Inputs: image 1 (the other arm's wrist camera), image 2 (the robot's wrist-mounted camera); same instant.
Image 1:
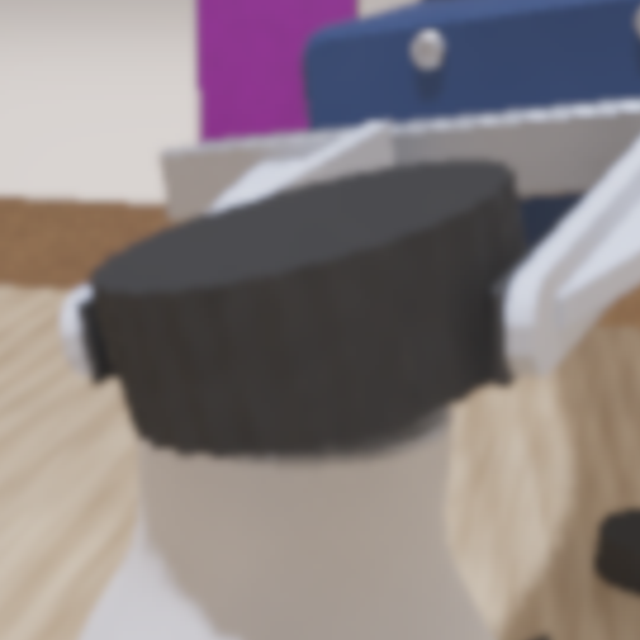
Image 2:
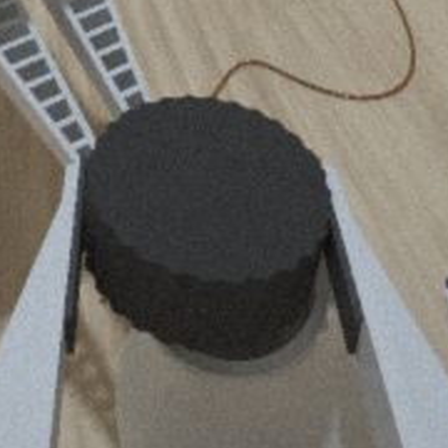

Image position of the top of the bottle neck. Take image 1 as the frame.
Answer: [294, 402]
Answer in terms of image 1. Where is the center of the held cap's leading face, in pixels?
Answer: [328, 373]
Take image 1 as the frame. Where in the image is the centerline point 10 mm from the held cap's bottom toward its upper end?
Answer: [307, 277]
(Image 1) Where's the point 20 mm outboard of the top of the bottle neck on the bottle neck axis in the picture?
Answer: [298, 213]
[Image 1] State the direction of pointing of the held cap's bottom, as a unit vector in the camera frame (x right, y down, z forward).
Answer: [0.25, 0.86, 0.44]
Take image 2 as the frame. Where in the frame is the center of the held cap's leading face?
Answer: [198, 240]
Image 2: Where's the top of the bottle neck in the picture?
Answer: [234, 278]
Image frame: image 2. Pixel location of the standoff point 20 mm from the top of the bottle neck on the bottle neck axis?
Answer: [225, 205]
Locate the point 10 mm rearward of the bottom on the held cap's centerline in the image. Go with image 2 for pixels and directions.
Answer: [205, 199]
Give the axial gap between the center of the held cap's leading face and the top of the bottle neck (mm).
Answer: 5.3
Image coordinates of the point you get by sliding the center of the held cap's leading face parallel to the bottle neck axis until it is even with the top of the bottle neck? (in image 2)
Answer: [201, 258]
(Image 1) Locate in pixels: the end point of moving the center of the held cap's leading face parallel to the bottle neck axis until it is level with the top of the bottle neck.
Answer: [326, 422]
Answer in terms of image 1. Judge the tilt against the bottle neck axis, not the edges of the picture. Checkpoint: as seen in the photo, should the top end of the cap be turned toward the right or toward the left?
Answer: right
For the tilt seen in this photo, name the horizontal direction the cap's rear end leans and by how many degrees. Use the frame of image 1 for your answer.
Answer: Left, 14°
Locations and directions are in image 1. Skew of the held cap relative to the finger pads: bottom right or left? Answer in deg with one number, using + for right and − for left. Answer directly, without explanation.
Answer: 5
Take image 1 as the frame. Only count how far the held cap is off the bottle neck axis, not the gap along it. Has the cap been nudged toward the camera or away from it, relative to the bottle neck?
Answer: Toward it
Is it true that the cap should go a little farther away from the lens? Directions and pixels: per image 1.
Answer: Yes
